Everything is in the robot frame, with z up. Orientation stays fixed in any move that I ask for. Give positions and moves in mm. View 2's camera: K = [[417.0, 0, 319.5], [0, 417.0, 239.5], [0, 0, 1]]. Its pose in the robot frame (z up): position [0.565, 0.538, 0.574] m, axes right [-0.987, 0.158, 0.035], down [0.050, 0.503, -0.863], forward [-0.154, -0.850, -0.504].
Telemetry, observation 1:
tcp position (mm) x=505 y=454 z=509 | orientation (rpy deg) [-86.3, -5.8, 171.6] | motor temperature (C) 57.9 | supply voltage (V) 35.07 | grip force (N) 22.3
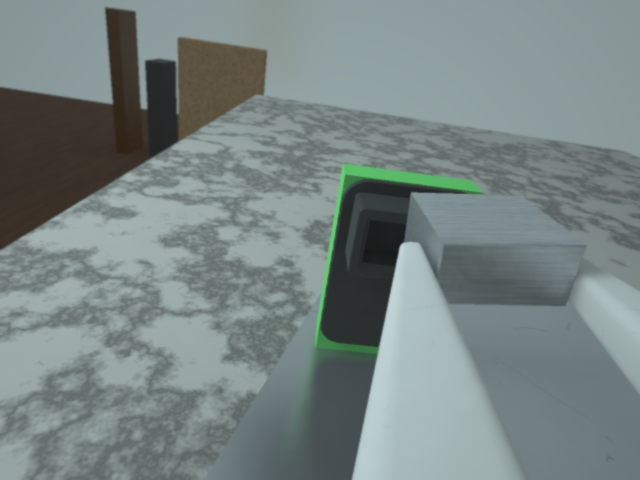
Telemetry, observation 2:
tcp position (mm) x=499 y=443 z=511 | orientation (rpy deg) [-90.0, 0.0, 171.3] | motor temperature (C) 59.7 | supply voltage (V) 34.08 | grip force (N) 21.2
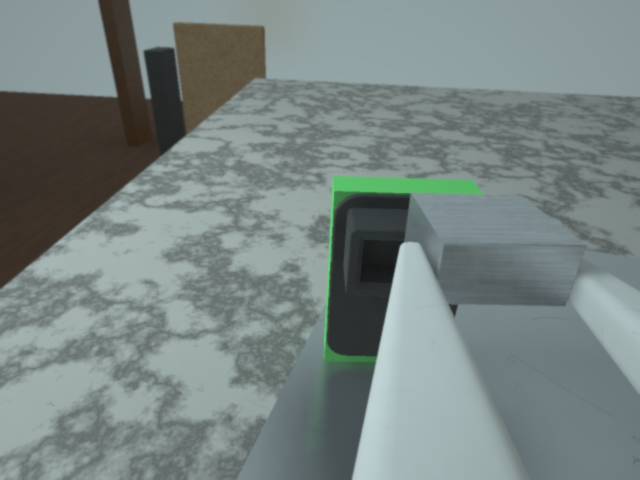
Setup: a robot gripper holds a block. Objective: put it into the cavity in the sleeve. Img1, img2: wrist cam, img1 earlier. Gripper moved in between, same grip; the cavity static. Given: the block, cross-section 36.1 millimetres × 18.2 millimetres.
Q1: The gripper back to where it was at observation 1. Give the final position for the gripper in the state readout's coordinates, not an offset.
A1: x=505 y=454 z=509
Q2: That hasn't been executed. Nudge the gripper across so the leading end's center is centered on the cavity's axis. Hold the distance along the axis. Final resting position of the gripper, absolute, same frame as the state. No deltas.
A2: x=511 y=441 z=489
